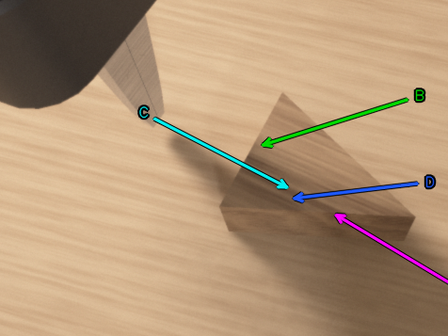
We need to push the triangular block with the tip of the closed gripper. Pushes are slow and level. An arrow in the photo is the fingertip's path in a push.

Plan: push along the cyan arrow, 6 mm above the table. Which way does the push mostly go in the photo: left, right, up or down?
right

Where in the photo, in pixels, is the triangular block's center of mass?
(304, 184)

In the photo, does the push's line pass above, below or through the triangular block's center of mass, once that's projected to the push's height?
Through it

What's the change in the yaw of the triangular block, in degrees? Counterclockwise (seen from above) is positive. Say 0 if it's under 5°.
0
